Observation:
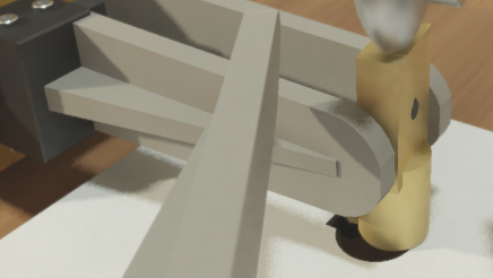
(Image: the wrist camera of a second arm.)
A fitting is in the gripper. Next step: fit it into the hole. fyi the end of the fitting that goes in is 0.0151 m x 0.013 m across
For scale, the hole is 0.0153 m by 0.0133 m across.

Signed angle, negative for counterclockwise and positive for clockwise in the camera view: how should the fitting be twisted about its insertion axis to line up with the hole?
8.6°

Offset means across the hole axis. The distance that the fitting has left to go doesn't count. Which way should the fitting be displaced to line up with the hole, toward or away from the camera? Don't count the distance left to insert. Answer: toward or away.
toward

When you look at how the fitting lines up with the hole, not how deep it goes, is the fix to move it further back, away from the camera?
No

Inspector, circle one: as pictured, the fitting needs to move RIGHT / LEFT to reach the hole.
Left

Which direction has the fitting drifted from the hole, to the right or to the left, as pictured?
It has drifted to the right.

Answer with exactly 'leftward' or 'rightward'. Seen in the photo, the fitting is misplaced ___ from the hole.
rightward
